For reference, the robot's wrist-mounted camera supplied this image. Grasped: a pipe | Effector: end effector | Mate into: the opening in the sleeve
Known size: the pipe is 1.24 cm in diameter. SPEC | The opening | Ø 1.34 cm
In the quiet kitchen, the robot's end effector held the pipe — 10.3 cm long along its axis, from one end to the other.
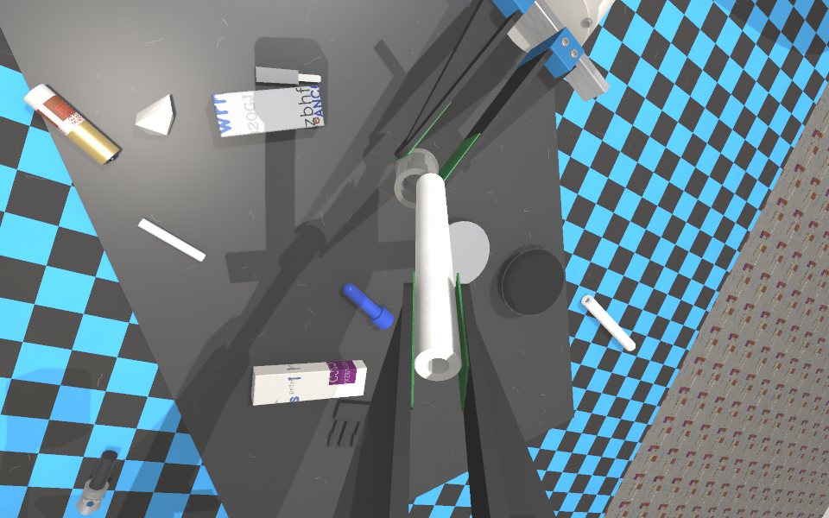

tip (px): [430, 186]
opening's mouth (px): [415, 188]
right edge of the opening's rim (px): [430, 189]
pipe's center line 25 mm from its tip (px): [431, 215]
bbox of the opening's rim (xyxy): [400, 174, 430, 202]
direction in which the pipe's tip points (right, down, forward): [0.01, -0.58, 0.82]
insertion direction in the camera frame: [0.03, -0.47, 0.88]
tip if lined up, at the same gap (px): [414, 193]
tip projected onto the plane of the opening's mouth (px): [430, 182]

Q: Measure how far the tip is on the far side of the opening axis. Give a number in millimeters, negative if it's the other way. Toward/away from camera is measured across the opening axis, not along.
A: -3.4

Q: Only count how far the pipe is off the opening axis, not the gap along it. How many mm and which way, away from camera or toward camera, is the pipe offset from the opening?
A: 3.4 mm toward the camera.

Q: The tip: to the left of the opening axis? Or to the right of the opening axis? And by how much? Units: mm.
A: right, 6.6 mm

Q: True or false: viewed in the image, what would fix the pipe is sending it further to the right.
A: False

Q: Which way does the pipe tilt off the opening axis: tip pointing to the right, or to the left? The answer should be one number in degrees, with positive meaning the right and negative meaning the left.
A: -1

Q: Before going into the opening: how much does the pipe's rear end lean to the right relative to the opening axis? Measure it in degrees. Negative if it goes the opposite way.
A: 1

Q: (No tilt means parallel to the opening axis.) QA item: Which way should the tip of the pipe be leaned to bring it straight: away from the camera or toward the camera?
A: The tip should be leaned 7° away from the camera.

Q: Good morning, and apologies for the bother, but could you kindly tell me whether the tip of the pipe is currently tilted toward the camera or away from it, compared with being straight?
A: Toward
